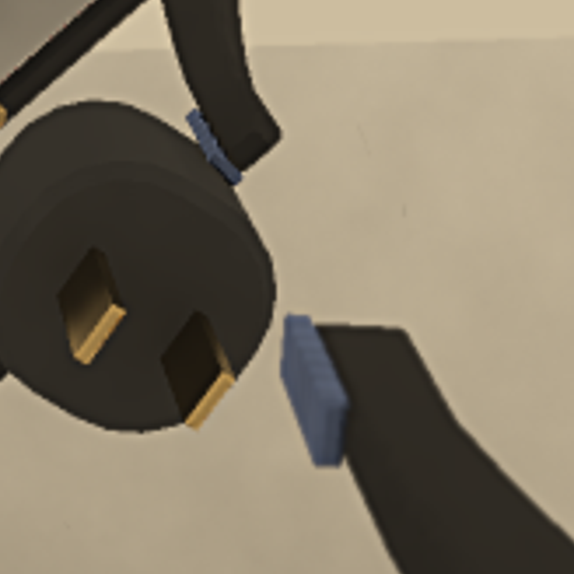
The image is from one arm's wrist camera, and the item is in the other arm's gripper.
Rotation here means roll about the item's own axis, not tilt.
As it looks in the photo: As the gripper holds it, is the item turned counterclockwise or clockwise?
Counterclockwise

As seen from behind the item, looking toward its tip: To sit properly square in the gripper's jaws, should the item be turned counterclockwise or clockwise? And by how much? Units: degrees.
14° counterclockwise

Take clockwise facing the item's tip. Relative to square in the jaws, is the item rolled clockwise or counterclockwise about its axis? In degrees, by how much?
14° counterclockwise

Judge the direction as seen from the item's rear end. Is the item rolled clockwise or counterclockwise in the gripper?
Clockwise
